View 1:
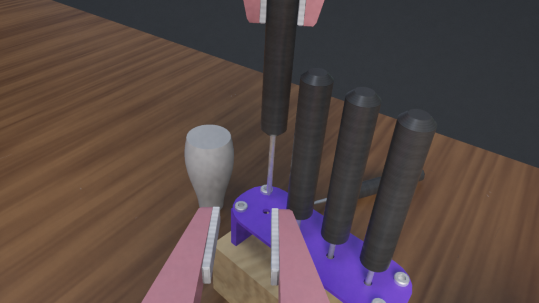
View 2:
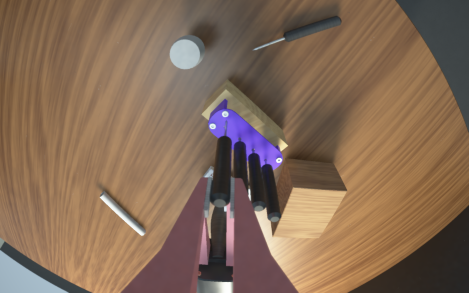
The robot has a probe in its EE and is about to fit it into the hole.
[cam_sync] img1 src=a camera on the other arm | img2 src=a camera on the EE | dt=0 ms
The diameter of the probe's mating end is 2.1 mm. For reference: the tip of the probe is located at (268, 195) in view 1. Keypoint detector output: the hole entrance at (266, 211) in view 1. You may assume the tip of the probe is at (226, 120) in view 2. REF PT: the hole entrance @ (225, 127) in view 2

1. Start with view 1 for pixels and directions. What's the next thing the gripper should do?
Move the probe 0.5 mm left and 7.0 mm towards the camera. Then guide it straight in.
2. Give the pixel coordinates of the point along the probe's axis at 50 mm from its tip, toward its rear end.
(277, 80)
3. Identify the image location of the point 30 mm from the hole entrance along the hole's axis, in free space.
(270, 147)
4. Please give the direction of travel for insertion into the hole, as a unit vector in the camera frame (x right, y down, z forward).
[-0.05, 0.81, 0.59]
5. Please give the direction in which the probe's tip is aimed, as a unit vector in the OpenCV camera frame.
[-0.06, 0.81, 0.58]
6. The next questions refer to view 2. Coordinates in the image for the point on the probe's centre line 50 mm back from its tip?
(223, 158)
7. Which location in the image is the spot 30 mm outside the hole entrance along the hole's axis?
(223, 148)
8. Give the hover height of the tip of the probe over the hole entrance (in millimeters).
1.8 mm
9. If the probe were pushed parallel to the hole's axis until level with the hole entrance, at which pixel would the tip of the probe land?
(226, 119)
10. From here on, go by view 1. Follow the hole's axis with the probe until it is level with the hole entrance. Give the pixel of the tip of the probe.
(268, 199)
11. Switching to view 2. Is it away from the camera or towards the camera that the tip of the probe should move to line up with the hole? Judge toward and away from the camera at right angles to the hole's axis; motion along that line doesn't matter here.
away
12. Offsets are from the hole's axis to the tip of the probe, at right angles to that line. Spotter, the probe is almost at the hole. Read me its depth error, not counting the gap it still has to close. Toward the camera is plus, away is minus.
+7.0 mm
